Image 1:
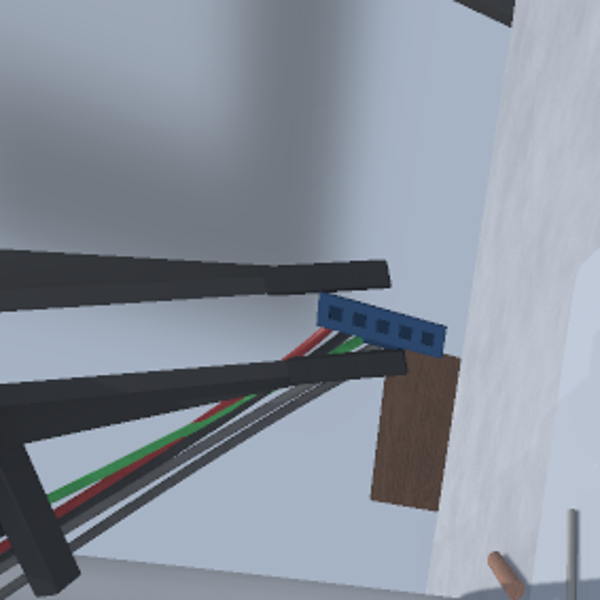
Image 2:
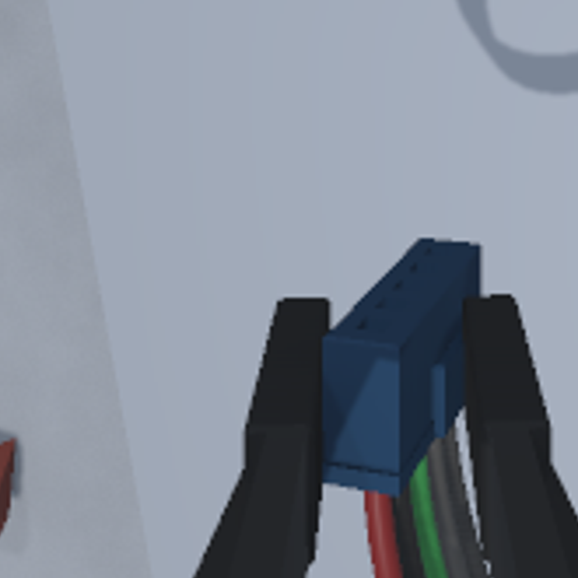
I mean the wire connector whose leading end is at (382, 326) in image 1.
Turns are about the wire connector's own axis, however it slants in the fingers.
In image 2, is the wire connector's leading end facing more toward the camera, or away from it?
toward
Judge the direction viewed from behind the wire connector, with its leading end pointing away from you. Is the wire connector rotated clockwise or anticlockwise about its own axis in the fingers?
anticlockwise
